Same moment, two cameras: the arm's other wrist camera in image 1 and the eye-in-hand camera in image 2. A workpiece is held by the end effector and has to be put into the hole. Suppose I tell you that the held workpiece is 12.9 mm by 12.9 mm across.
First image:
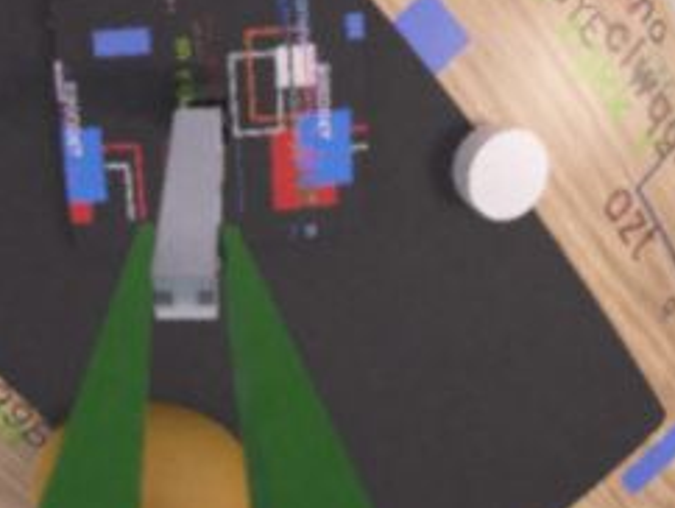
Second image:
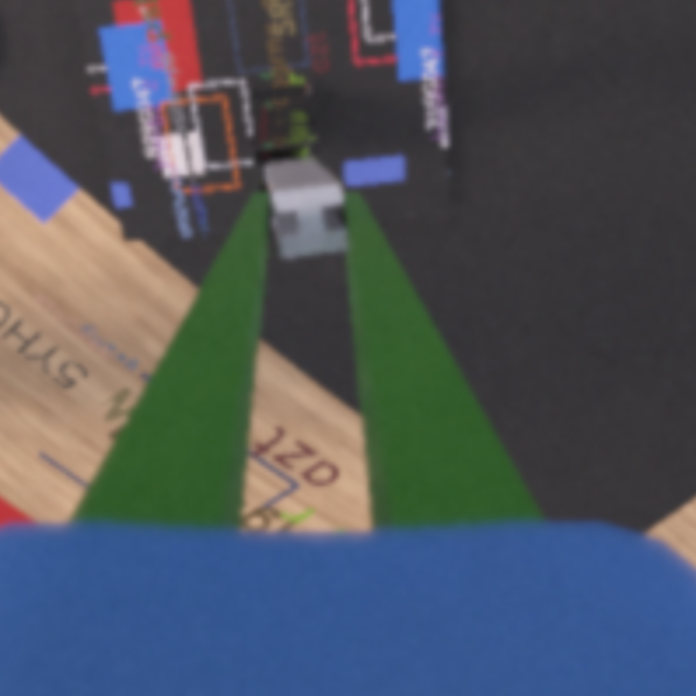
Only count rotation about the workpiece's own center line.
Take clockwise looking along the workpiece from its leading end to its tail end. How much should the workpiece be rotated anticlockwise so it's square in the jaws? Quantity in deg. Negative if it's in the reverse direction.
6.9

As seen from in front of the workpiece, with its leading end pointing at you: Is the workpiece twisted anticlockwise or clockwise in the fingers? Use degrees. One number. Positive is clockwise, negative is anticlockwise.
6.9
